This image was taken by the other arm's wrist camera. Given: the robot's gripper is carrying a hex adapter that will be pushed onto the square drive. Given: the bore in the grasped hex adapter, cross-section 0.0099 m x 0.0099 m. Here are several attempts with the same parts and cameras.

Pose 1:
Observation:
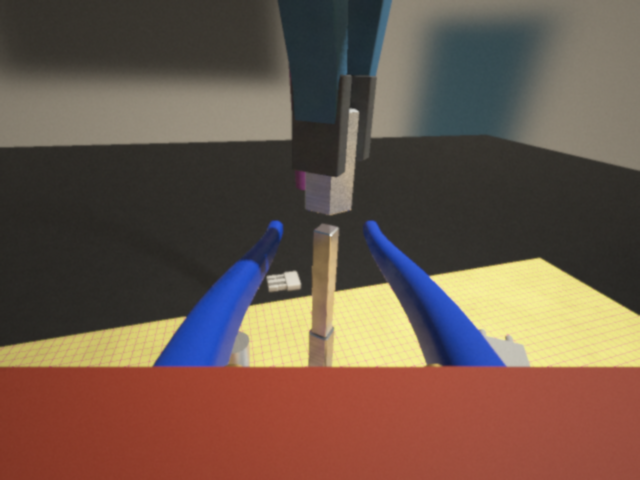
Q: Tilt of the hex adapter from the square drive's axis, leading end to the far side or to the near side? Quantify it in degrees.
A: 0°
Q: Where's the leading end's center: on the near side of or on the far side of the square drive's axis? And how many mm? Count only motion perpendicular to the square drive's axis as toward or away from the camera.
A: 0.0 mm
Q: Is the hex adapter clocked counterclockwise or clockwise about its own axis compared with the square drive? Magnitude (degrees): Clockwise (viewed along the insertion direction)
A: 0°
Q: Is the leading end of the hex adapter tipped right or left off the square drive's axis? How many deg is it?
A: 0°
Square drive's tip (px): (326, 228)
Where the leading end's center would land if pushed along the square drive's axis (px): (326, 228)
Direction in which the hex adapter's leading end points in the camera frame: [-0.03, 0.89, 0.45]

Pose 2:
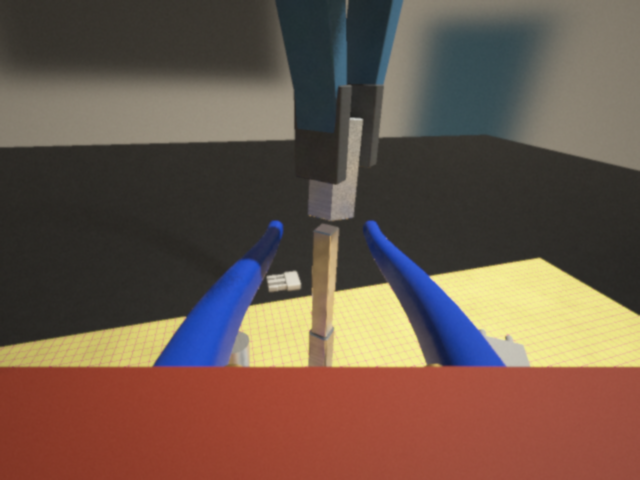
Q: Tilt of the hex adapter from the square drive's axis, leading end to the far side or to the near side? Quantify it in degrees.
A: 4° to the near side
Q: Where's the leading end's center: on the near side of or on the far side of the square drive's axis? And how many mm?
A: 0.8 mm to the near side
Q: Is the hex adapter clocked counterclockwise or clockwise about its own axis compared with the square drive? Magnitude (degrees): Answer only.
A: 6° clockwise
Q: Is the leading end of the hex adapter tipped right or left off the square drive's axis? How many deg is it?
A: 1° left
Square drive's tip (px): (326, 228)
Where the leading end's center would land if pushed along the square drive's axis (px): (329, 229)
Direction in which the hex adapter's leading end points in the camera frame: [-0.05, 0.92, 0.39]

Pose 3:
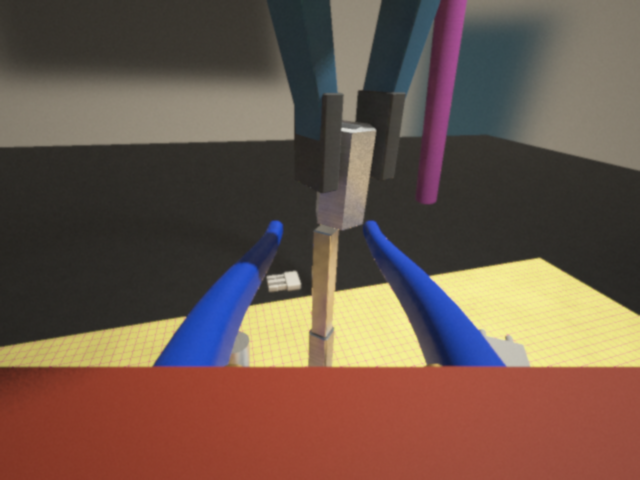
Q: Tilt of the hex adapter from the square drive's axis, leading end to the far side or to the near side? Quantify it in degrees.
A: 3° to the far side
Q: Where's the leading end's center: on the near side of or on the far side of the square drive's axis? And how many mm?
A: 2.4 mm to the near side
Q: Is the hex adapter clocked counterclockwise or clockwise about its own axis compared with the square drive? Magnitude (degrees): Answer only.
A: 1° counterclockwise
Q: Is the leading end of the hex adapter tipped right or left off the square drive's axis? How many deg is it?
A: 2° left
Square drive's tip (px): (326, 228)
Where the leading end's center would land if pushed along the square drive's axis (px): (337, 231)
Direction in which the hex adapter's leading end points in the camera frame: [-0.05, 0.86, 0.50]

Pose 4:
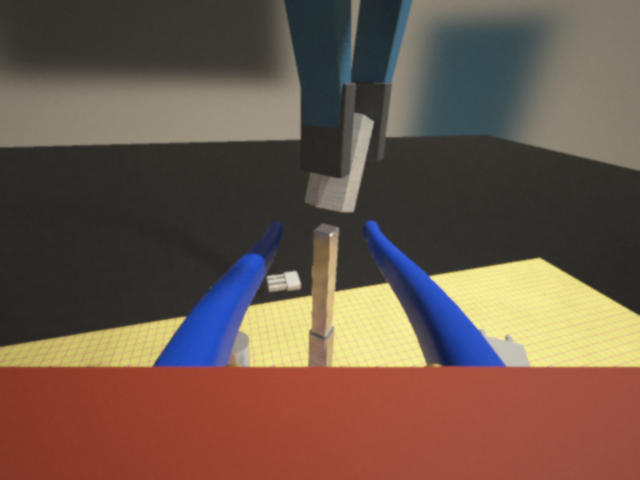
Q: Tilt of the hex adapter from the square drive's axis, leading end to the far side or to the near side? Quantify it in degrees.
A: 17° to the near side
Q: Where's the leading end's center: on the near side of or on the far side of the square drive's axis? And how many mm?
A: 1.2 mm to the far side
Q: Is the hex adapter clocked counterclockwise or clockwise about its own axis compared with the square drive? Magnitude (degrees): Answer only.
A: 22° counterclockwise
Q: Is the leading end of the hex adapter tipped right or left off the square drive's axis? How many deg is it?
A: 9° left
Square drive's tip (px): (326, 228)
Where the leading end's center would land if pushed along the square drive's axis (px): (328, 227)
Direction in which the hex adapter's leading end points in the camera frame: [-0.20, 0.96, 0.18]
